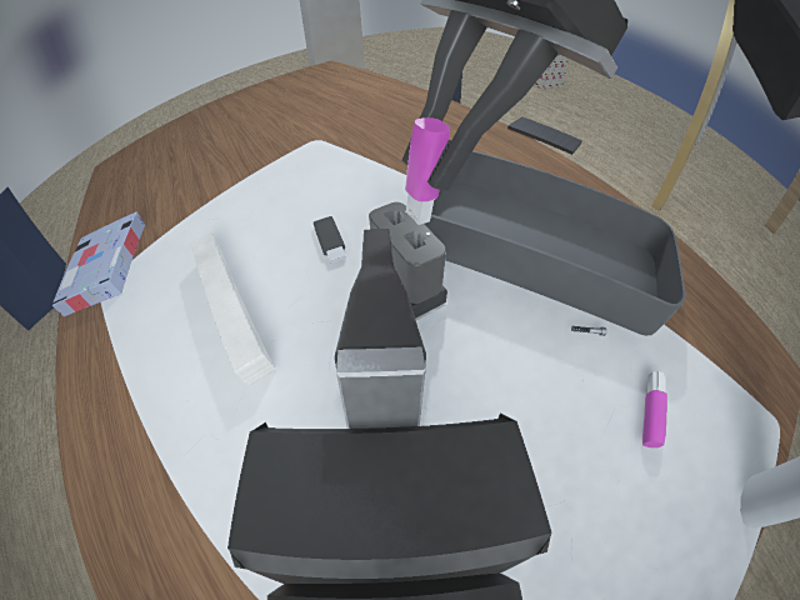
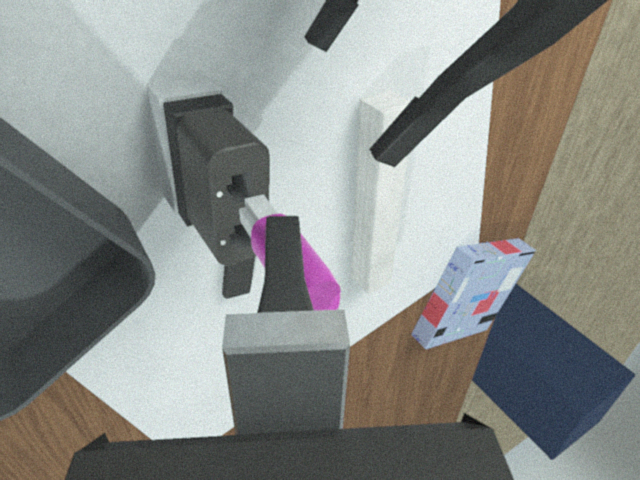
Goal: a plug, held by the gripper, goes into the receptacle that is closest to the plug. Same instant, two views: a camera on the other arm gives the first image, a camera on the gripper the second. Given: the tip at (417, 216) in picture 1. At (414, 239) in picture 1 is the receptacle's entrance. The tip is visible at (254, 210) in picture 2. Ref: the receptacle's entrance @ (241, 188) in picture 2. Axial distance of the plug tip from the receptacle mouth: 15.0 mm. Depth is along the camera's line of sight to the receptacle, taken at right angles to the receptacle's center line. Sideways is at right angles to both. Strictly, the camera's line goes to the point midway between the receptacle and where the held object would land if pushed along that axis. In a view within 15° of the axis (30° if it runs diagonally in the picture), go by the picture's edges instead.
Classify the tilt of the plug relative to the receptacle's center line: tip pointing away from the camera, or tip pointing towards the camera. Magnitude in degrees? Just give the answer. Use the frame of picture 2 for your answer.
Away, 6°
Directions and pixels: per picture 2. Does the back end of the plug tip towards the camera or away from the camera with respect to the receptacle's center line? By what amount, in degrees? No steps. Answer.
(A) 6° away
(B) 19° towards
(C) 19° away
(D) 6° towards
D
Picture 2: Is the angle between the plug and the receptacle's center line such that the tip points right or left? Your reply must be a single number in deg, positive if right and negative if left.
3
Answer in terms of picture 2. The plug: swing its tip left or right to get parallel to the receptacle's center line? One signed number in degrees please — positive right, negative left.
-3
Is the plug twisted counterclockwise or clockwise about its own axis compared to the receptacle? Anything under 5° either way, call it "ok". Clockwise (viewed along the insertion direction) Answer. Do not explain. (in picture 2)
ok
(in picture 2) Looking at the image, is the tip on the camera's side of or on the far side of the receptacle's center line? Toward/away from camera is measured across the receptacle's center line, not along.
Camera's side
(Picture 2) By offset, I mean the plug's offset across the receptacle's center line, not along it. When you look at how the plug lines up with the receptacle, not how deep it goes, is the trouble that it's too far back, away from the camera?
No
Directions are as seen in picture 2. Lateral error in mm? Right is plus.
-2 mm
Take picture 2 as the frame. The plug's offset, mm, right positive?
-2 mm
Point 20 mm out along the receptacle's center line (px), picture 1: (414, 210)
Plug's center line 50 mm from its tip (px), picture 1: (432, 125)
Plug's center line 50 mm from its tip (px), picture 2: (319, 303)
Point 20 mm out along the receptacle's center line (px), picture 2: (266, 216)
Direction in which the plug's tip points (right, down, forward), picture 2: [-0.43, -0.54, 0.72]
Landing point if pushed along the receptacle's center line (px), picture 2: (236, 189)
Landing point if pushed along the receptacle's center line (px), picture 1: (417, 238)
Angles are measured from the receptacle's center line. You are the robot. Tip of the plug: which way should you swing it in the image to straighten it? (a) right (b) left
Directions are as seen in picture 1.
a
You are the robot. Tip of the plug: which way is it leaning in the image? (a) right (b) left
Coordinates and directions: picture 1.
b
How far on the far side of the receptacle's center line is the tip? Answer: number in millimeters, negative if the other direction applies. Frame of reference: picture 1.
1
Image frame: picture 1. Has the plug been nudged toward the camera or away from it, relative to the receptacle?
Away from it
